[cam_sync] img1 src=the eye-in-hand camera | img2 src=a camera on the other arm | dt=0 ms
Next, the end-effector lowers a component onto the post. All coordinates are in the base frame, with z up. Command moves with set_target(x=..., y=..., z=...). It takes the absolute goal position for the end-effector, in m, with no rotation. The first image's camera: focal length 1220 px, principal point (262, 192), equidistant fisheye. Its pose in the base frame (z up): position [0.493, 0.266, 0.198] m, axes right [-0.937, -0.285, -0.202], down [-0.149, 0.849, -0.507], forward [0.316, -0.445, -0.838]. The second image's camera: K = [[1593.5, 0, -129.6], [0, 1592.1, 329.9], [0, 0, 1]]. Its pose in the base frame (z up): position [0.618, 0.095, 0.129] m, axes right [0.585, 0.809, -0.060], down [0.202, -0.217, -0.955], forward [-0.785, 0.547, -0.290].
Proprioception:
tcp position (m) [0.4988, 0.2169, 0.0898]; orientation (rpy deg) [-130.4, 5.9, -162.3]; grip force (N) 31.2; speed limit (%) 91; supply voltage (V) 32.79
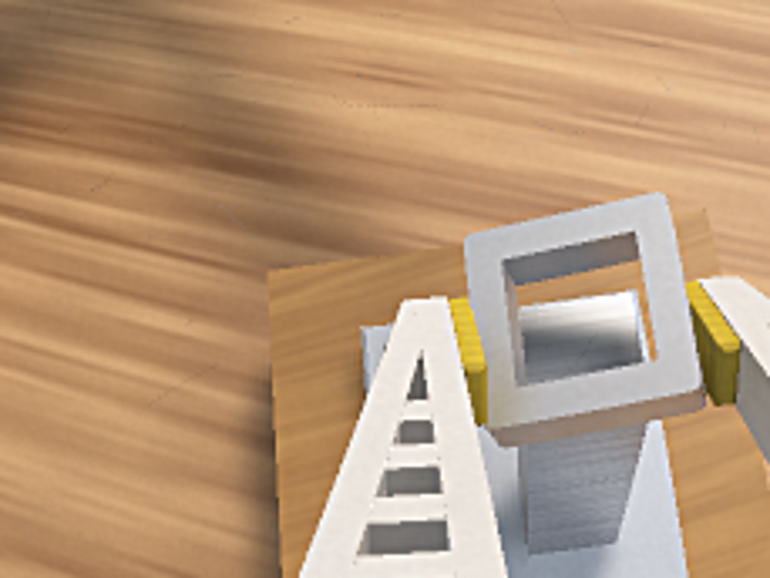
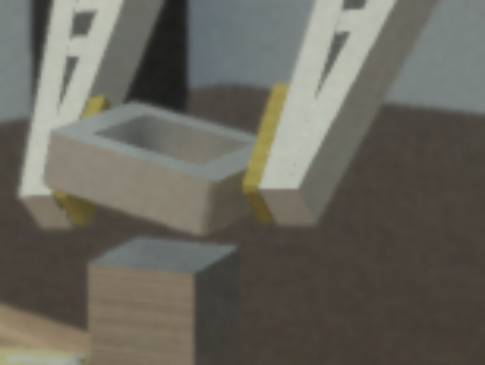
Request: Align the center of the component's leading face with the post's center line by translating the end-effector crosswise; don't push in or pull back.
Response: set_target(x=0.4994, y=0.2166, z=0.0898)

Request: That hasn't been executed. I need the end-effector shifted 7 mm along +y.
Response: set_target(x=0.4988, y=0.2239, z=0.0898)
